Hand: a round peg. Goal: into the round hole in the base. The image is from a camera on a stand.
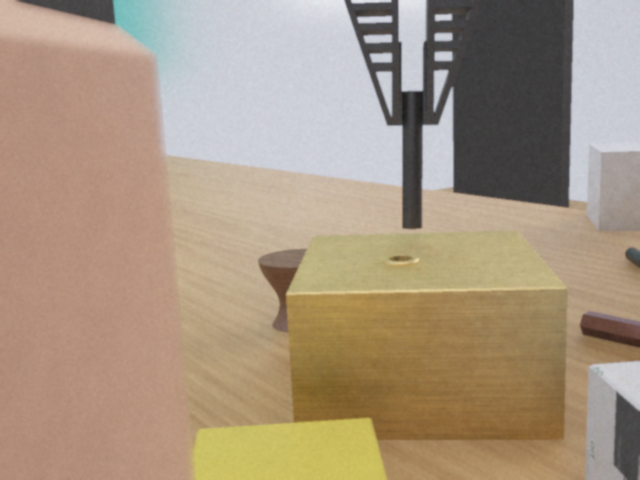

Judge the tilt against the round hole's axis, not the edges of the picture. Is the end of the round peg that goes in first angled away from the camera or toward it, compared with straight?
toward
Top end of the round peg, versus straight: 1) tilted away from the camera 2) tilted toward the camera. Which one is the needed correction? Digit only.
2
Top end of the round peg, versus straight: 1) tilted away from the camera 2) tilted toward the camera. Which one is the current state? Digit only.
1
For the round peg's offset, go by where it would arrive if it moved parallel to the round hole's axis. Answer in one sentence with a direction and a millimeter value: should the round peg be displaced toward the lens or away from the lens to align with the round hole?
It should be displaced 31 mm toward the lens.
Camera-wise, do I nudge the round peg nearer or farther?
nearer
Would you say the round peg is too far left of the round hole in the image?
No
